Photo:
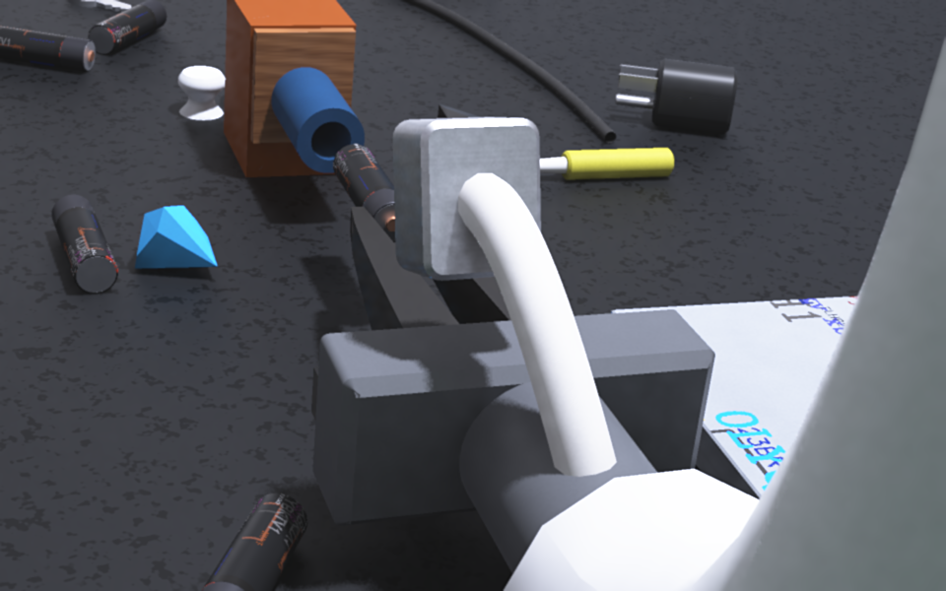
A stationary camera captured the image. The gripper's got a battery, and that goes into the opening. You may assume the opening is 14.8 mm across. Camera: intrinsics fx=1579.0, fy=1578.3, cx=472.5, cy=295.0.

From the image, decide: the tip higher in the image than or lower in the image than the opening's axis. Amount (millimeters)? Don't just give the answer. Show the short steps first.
Tip at (352, 163), opening at (331, 140)
Gap along the axis ≈ 29.7 mm
Pushed straight in, it lands at (332, 131)
Its miss has a component of 8.9 px up in the image
Scale that way ≈ 2.59 px/mm
Offset = 8.9 / 2.59 = 3.4 mm
=> higher, 3.4 mm

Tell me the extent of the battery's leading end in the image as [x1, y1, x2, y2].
[332, 143, 373, 182]

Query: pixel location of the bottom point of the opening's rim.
(332, 159)

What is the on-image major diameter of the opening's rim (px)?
41 px

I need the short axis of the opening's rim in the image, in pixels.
37 px

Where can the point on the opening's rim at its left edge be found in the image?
(311, 143)

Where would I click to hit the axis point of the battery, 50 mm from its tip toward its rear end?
(392, 223)

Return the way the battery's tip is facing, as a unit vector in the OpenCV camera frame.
[-0.31, -0.45, 0.84]

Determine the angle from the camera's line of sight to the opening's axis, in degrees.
26 deg
